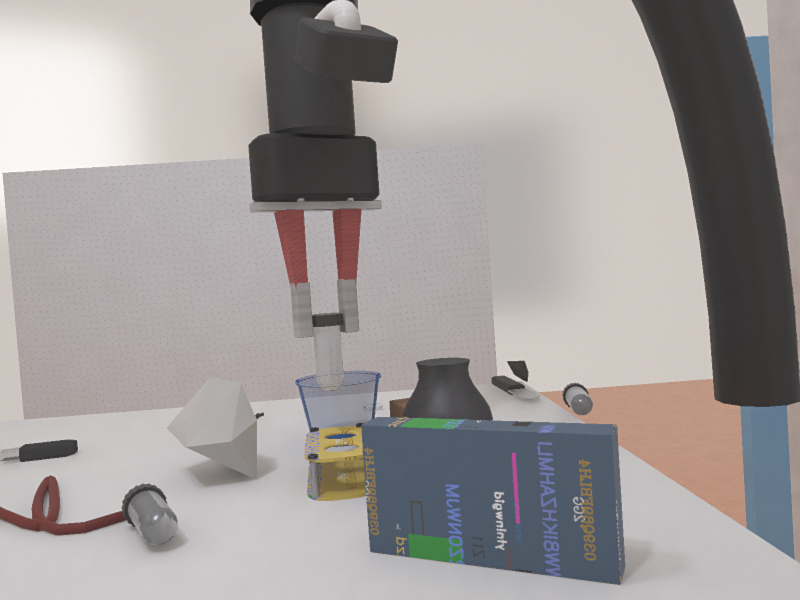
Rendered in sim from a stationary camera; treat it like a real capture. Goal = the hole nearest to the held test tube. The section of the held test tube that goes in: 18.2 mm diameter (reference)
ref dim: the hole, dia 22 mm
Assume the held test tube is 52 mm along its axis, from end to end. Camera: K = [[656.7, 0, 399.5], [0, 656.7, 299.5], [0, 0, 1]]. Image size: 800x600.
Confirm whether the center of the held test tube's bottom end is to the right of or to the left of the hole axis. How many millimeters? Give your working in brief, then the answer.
Tip at (331, 390), hole at (340, 434)
Gap along the axis ≈ 29.7 mm
Pushed straight in, it lands at (334, 434)
Its miss has a component of 6.2 px to the left
Scale that way ≈ 1.5 px/mm
Offset = 6.2 / 1.5 = 4.1 mm
Answer: Left, 4.1 mm
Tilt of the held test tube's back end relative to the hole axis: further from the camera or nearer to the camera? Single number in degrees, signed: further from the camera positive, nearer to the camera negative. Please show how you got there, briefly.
If it were straight, the held test tube would be seen about 81° from end-on
It's seen about 80° from end-on
Its back end leans 81 - 80 = 1° nearer to the camera, so its tip points further from the camera
Answer: -1
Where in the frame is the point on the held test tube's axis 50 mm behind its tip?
(325, 316)
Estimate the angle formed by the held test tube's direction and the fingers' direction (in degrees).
0°
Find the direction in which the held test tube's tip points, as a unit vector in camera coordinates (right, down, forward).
[0.07, 1.00, 0.05]
